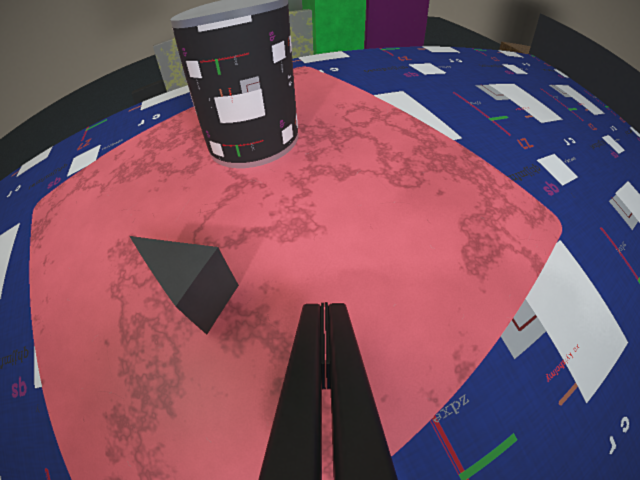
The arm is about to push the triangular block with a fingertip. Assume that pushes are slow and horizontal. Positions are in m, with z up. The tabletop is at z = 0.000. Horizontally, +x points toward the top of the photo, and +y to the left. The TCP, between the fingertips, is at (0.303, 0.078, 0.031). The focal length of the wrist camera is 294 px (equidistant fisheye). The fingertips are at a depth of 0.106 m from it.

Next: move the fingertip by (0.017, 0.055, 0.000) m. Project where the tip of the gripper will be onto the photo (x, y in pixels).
(193, 272)

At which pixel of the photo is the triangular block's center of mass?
(185, 280)

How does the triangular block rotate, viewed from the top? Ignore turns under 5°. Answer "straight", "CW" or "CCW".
straight

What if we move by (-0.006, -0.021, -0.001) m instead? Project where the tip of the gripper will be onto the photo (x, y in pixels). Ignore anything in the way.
(382, 328)

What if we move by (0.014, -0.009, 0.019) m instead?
(351, 253)

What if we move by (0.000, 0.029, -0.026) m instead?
(260, 334)
